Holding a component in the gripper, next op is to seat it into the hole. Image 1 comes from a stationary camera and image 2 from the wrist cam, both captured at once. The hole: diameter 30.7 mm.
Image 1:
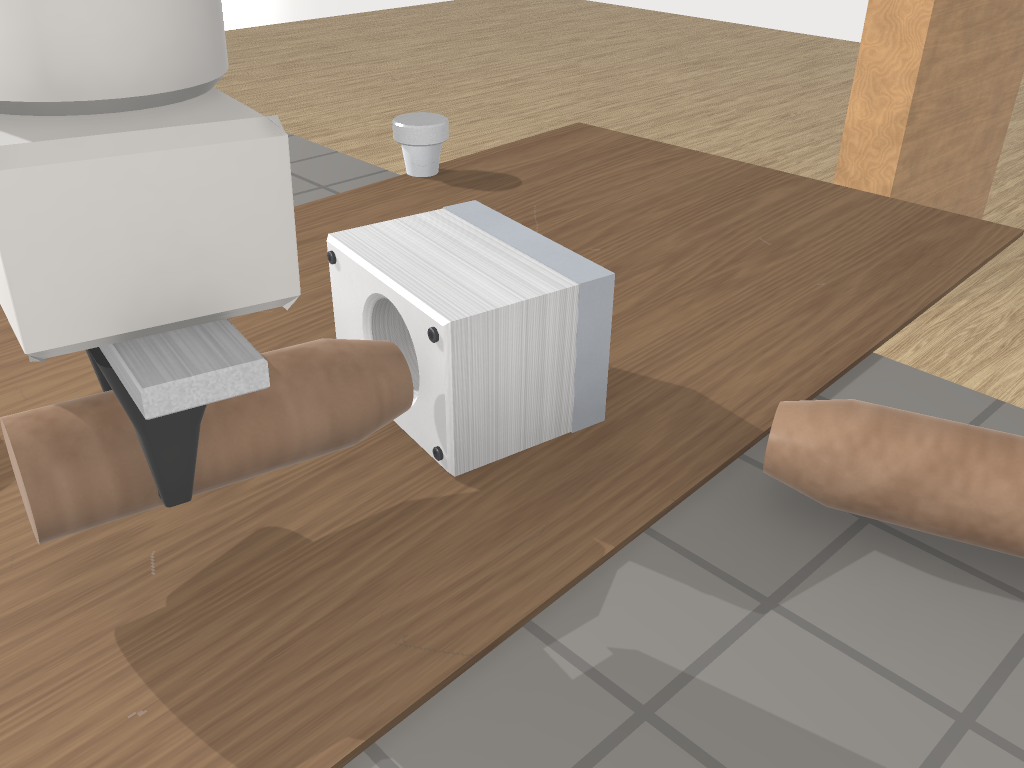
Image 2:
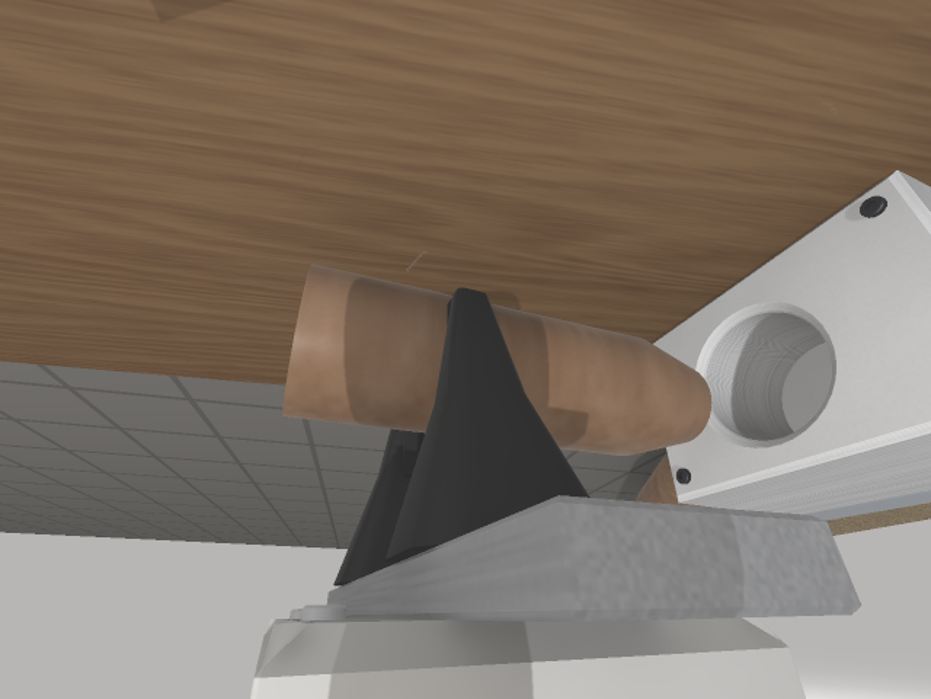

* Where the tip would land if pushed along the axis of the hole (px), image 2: (700, 409)
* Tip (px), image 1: (395, 376)
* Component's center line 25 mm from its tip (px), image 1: (309, 400)
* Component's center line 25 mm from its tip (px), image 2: (597, 390)
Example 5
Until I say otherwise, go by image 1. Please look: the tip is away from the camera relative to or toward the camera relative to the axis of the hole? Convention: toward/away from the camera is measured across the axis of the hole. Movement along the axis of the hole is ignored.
Toward
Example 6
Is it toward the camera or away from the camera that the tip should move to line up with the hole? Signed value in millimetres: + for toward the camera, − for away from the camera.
-15.6
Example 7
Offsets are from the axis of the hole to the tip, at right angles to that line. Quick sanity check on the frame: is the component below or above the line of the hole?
Below
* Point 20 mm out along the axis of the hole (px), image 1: (326, 370)
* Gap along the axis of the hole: 7.1 mm
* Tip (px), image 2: (678, 404)
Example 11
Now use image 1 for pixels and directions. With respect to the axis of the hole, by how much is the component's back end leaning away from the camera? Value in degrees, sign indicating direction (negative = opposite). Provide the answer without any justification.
-1
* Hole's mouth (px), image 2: (754, 373)
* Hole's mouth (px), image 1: (389, 351)
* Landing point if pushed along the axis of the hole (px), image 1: (418, 369)
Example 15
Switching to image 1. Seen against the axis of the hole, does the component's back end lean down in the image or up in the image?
Up
